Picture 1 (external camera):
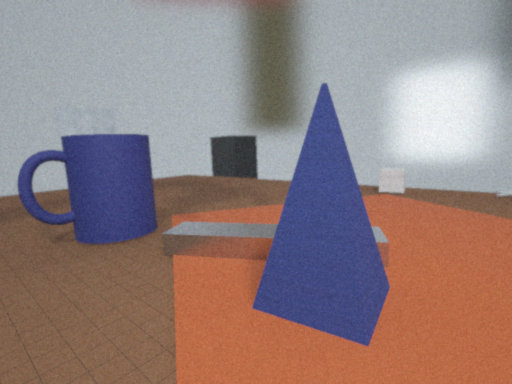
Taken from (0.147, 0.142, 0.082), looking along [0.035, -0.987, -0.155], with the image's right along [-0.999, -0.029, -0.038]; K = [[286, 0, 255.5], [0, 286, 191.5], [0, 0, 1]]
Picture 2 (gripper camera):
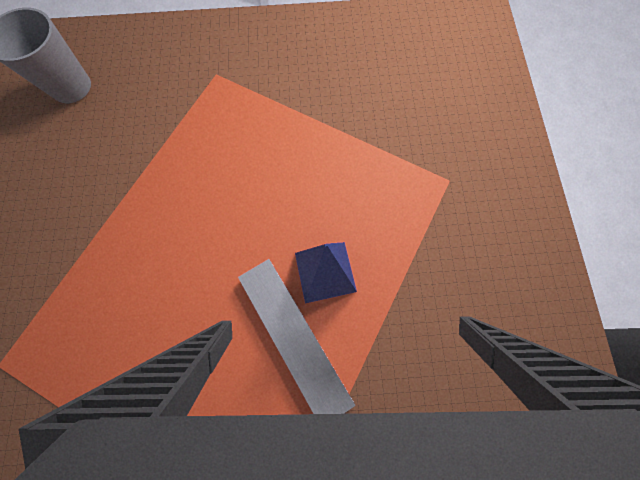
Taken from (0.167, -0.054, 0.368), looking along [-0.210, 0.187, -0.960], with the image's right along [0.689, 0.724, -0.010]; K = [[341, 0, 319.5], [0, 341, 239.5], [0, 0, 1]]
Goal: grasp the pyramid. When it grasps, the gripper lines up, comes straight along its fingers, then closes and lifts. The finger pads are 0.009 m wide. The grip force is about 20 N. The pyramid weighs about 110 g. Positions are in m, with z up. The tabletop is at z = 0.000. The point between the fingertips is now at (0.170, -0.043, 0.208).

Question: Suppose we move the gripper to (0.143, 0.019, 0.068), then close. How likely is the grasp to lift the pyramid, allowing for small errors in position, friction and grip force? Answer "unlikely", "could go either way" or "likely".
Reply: could go either way
